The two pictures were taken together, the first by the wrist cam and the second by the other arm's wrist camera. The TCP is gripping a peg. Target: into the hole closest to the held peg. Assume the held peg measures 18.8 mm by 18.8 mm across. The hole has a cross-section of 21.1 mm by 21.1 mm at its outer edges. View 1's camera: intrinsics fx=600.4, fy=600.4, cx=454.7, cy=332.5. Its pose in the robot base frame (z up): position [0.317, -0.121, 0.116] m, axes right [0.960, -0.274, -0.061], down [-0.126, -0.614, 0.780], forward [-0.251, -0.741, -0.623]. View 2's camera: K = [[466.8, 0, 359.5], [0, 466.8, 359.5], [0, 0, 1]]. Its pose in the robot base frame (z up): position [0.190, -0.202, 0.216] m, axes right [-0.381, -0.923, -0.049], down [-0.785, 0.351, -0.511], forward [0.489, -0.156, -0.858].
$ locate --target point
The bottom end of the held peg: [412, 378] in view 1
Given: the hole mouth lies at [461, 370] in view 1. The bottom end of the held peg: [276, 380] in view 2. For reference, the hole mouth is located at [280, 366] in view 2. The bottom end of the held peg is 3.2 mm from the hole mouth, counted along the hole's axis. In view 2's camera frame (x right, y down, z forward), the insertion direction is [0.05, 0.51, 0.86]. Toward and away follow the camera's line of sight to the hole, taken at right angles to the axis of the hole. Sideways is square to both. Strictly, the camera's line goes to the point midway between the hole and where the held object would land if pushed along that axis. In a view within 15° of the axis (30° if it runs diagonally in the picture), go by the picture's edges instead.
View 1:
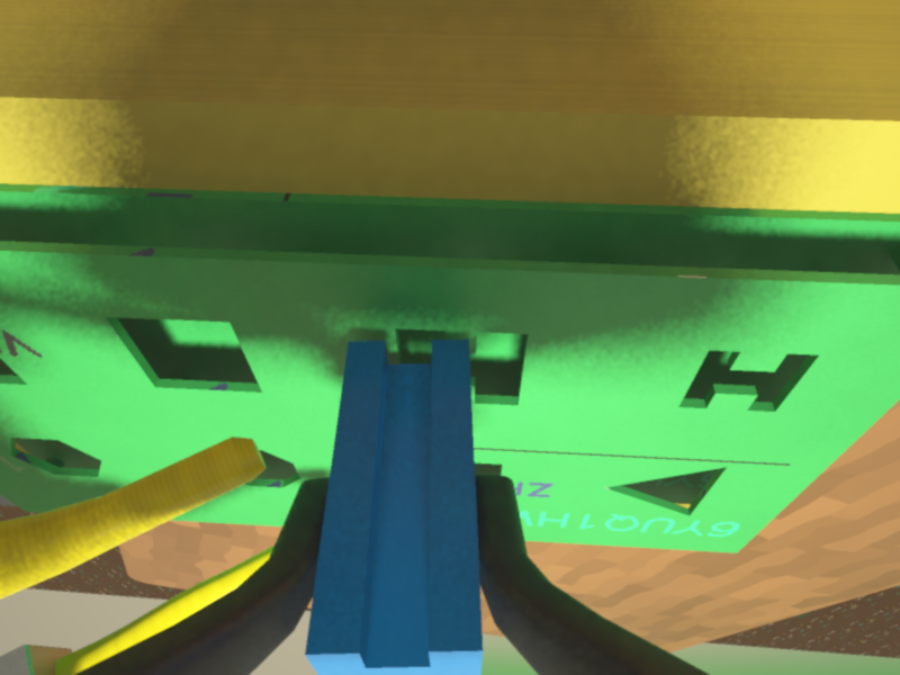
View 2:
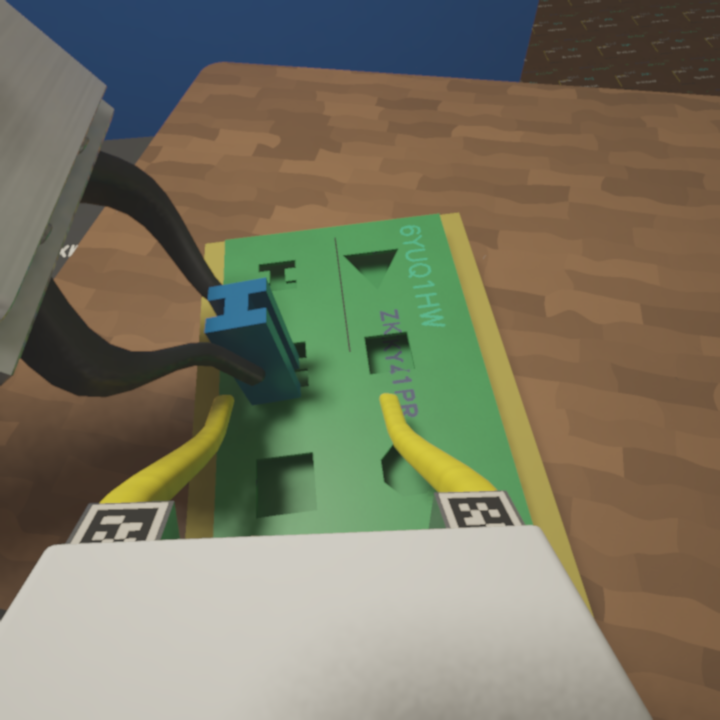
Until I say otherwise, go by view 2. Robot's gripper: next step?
Swing the peg's tail end 2.6° to the right and 5.6° toward the viewer, pivoting on its tip. Shift the peg 3.8 mm to the right and 7.2 mm away from the viewer. Then slide it straight in.
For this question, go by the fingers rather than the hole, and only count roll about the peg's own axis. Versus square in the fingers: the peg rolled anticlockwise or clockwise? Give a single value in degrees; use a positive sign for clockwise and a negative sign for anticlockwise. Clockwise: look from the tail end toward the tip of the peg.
0.0
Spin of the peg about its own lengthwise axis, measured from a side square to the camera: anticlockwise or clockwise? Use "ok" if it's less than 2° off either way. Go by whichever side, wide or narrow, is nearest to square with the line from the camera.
Clockwise
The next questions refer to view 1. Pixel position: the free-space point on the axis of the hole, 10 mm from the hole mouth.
[457, 420]
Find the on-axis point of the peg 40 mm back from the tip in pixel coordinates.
[402, 635]
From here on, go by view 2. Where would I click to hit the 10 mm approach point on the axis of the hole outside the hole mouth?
[275, 353]
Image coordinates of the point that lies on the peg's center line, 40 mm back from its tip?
[241, 313]
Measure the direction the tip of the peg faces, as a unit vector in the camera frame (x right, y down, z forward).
[0.13, 0.57, 0.81]
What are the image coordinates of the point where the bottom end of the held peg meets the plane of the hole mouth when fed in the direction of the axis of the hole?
[277, 384]
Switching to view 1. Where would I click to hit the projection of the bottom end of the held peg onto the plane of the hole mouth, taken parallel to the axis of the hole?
[414, 362]
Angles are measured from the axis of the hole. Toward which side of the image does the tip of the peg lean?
Left
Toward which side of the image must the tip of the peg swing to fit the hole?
Right
